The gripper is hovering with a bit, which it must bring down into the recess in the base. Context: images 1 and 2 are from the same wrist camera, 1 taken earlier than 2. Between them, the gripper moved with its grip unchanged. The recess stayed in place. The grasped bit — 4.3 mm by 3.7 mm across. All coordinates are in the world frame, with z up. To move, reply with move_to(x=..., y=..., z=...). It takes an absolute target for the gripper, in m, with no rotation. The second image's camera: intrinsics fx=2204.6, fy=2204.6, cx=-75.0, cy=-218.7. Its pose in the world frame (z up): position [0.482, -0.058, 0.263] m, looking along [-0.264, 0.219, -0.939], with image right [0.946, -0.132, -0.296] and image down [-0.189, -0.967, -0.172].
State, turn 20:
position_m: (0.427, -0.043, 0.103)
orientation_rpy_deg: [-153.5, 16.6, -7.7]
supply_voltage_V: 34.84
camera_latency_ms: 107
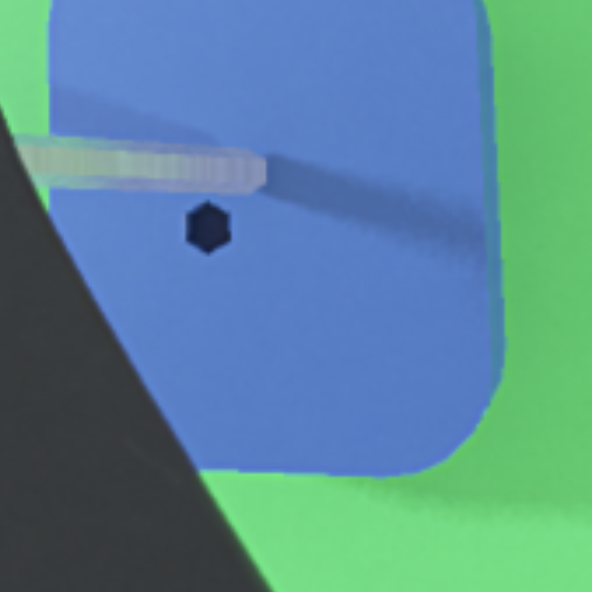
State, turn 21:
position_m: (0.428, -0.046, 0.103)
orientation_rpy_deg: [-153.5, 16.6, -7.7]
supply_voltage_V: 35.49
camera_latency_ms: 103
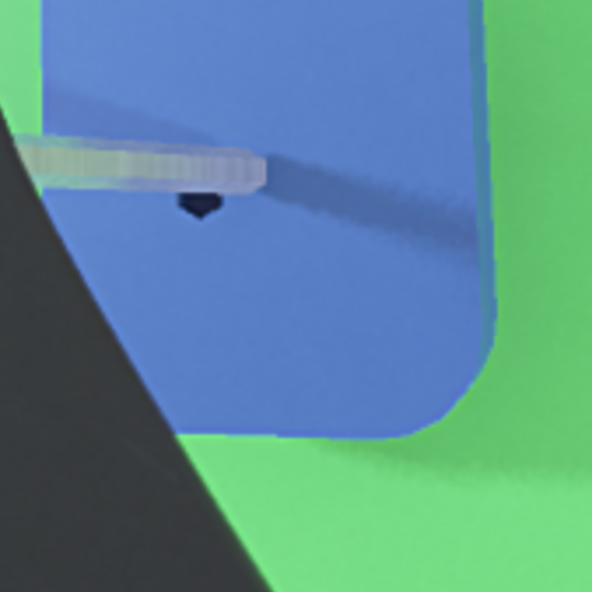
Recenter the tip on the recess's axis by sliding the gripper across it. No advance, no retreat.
move_to(x=0.423, y=-0.047, z=0.103)
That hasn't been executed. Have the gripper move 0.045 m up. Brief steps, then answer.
Now at (0.428, -0.046, 0.103)
Move by (0.000, 0.000, 0.045)
x: 0.428 + 0.000 = 0.428
y: -0.046 + 0.000 = -0.046
z: 0.103 + 0.045 = 0.148
Answer: move_to(x=0.428, y=-0.046, z=0.148)
